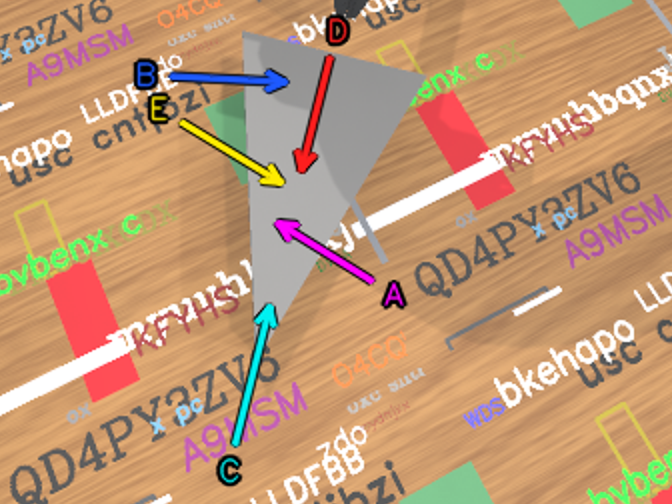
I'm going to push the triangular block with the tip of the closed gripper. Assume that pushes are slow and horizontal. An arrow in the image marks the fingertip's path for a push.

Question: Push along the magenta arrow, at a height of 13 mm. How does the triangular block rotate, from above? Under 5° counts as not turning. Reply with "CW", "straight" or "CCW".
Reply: CW

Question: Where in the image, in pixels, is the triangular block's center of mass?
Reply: (304, 164)

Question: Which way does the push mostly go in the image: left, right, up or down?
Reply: left

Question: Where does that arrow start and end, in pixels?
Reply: From (370, 280) to (278, 223)
